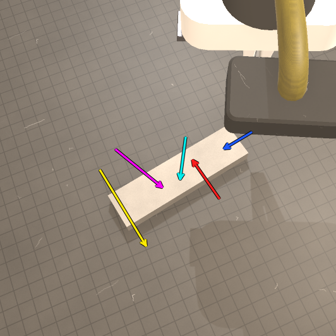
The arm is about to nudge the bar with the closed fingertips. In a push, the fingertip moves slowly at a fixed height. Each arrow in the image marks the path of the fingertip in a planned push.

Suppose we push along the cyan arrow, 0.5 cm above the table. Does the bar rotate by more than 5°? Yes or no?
Yes
